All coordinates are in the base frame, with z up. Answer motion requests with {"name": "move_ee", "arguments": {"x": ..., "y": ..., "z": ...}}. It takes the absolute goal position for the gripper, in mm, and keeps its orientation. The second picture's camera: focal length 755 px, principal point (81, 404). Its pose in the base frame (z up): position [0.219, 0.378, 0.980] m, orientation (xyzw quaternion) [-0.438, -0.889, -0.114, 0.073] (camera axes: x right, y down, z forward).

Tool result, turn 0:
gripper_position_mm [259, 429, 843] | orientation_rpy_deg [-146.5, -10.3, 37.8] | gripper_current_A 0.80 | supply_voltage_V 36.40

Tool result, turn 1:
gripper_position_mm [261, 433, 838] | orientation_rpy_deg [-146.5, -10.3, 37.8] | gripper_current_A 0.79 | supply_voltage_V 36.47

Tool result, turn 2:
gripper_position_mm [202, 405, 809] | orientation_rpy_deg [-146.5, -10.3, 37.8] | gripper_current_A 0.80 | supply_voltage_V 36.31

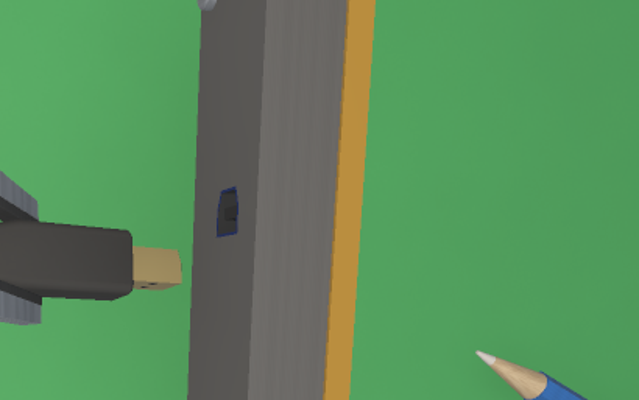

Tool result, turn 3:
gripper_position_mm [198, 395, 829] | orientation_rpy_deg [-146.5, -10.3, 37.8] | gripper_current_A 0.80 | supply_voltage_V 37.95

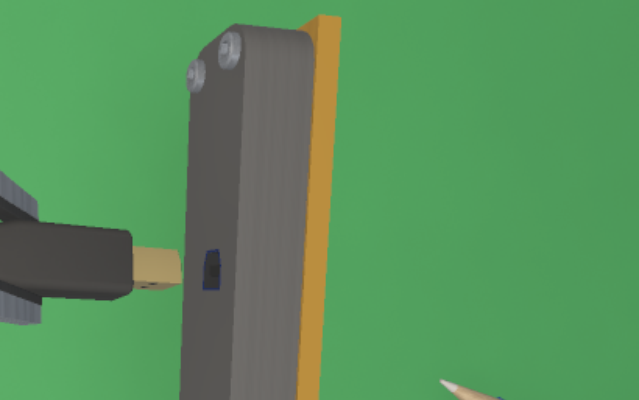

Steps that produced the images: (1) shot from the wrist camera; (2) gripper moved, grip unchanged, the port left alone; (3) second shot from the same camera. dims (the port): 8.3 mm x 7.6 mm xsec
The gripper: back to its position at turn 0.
{"name": "move_ee", "arguments": {"x": 259, "y": 429, "z": 843}}
